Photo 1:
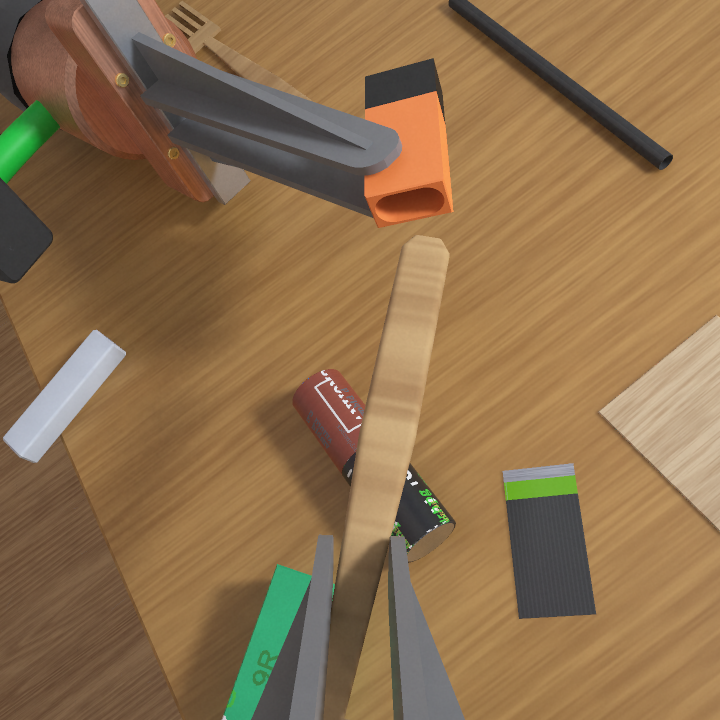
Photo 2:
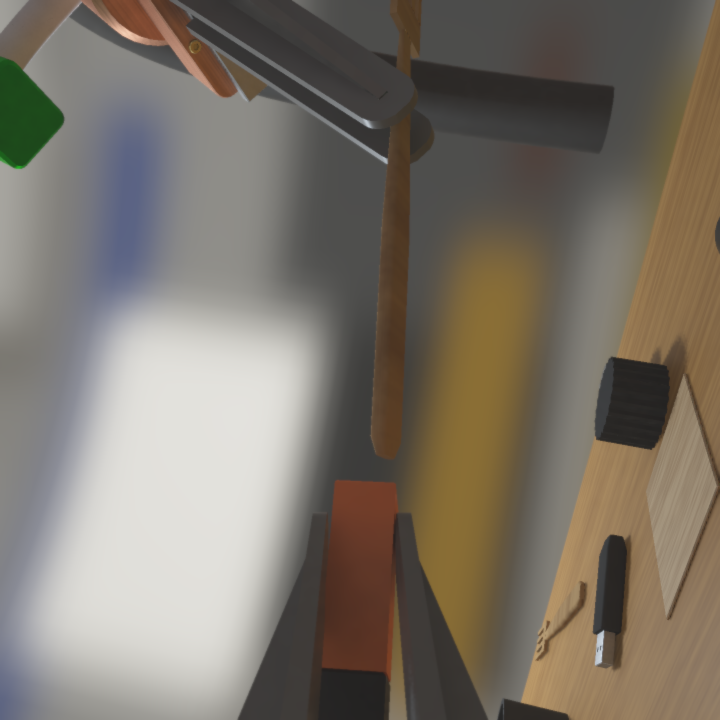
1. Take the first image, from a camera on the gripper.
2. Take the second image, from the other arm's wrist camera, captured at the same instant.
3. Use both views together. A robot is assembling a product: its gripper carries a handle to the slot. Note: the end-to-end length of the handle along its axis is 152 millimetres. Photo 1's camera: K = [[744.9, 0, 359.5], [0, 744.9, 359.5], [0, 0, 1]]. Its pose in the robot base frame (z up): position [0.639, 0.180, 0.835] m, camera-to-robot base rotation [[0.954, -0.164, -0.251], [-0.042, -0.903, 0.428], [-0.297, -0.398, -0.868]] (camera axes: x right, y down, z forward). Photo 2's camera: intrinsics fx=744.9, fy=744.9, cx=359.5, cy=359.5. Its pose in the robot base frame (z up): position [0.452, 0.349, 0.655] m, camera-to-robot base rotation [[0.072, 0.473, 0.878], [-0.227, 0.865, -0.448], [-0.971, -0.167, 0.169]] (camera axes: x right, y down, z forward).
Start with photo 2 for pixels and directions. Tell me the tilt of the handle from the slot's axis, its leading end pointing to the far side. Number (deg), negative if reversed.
+12.1
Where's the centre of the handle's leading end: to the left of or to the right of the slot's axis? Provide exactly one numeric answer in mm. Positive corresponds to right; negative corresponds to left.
+3.2
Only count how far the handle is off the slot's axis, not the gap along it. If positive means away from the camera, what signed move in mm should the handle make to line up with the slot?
-3.6 mm
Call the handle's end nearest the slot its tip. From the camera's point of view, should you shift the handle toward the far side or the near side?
The near side
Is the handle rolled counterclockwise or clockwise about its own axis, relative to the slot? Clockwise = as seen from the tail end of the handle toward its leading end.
clockwise
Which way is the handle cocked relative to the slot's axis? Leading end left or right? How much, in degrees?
right, 0.7°
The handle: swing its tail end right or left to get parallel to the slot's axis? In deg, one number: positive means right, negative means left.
+0.7
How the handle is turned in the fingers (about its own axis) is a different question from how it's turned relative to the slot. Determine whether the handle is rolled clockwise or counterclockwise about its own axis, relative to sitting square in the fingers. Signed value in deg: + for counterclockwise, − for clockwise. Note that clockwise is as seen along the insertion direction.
+0.3
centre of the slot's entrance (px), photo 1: (409, 205)
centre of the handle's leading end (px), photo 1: (428, 239)
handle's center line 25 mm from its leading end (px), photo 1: (411, 318)
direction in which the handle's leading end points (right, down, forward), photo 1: [0.20, -0.85, 0.49]
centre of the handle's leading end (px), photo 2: (385, 456)
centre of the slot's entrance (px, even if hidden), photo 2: (368, 496)
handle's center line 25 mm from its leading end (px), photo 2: (390, 352)
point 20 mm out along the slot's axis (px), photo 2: (374, 412)
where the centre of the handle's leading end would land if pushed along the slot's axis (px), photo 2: (382, 502)
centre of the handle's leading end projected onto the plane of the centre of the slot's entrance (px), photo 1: (426, 209)
